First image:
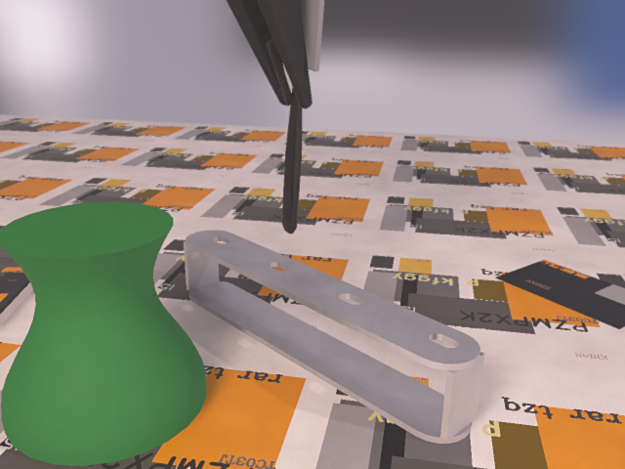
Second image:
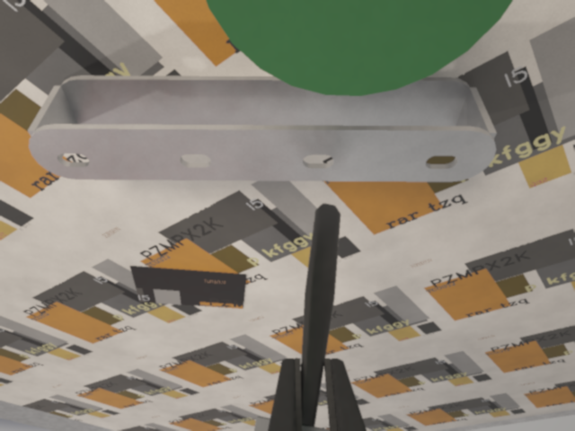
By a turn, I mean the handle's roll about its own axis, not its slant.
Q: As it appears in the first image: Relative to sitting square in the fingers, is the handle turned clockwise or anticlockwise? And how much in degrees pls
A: 8° clockwise
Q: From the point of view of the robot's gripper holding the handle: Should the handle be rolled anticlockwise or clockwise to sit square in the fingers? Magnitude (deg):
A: 8° anticlockwise
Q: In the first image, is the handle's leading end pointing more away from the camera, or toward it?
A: away
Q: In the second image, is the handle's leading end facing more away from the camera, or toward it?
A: away
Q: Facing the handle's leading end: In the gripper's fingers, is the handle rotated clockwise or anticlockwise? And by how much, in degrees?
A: 8° anticlockwise
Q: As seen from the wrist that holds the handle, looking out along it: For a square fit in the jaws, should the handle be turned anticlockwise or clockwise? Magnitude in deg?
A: 8° anticlockwise
